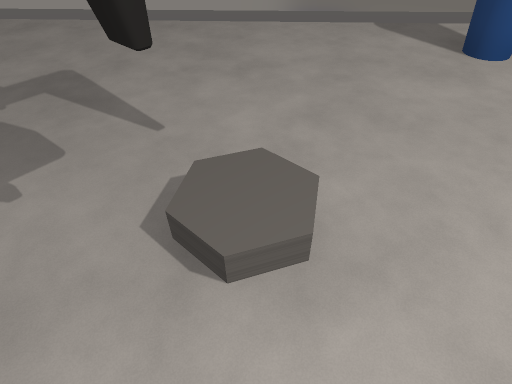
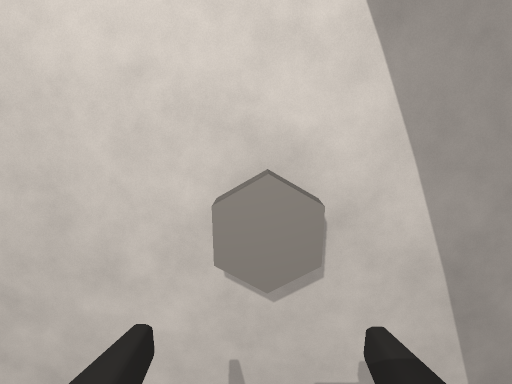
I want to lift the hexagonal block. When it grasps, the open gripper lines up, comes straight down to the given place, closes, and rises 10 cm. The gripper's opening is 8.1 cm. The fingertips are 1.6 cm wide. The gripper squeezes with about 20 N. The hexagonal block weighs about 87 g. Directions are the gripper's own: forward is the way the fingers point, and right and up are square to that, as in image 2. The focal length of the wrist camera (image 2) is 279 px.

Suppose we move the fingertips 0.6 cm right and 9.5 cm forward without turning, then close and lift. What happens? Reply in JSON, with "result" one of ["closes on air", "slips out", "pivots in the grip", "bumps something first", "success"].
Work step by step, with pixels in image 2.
Open fingertips: (211, 241) and (324, 241)
Their height above the table: 0.7 cm
Way in: clear.
The fingers overlap it by 1.4 cm from their tips.
Width at the pads: 7.2 cm
Once gripped, the pads press on it head-on.
Weight: about 87 g
Center of mass: (267, 231), 0.9 cm horizontally from the middle of where it's gripped
The pads can hold that.
Answer: {"result": "success"}
